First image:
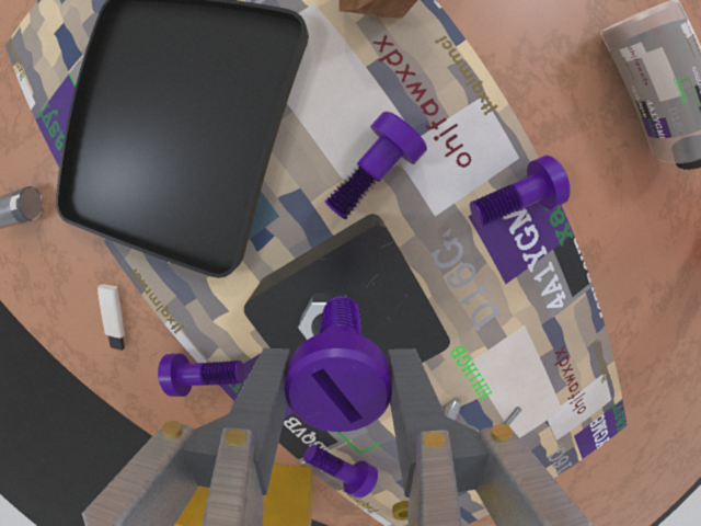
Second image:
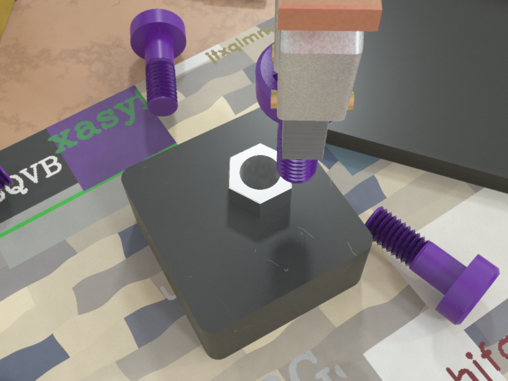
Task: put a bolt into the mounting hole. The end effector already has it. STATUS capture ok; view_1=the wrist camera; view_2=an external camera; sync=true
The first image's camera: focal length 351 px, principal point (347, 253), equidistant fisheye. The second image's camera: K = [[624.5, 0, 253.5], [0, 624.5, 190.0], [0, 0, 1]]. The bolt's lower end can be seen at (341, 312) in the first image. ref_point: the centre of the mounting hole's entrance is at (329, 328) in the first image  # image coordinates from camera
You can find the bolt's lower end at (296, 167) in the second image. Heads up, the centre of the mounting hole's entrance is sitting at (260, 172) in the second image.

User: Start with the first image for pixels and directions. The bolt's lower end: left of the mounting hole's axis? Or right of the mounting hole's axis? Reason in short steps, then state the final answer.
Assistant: Tip at (341, 312), mounting hole at (329, 328)
Gap along the axis ≈ 13.6 mm
Pushed straight in, it lands at (341, 300)
Its miss has a component of 10.6 px right
Scale that way ≈ 2.15 px/mm
Offset = 10.6 / 2.15 = 4.9 mm
Answer: right
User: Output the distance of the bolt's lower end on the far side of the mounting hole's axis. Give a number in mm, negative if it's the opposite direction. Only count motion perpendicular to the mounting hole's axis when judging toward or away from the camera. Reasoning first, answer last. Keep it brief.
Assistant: The first image: tip at (341, 312), mounting hole at (329, 328)
The second image: tip at (296, 167), mounting hole at (260, 172)
Let g be the gap along the axis, d the offset away from the first image's camera, and s the offset to the right in the first image
s ≈ 4.9 mm
In the first image it looks -7.0 mm out along the axis: 0.46 g + 0.89 d - 0.03 s = -7.0
In the second image it looks 14.1 mm across the axis (right is positive): -0.99 d - 0.12 s = 14.1
Solving: g = 13.8 mm, d = -14.8 mm
Answer: -14.8
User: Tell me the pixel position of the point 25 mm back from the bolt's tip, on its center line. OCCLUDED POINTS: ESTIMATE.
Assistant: (340, 341)
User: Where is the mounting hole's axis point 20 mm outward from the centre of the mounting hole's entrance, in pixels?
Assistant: (326, 349)
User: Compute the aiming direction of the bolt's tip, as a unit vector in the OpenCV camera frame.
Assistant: [0.00, -0.26, 0.97]
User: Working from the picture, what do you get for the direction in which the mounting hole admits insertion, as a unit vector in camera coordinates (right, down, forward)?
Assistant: [0.00, -0.26, 0.97]
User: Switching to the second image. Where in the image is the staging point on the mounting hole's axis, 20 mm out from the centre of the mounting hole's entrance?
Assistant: (259, 144)
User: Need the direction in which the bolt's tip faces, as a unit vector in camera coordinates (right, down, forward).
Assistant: [0.01, 0.51, 0.86]
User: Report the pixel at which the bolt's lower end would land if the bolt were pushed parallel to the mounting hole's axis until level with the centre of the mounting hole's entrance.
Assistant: (295, 185)
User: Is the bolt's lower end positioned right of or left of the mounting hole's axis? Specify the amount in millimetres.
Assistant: 14.4 mm right
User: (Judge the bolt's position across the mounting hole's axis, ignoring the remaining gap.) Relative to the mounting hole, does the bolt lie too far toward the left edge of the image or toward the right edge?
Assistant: It lies too far toward the right edge.
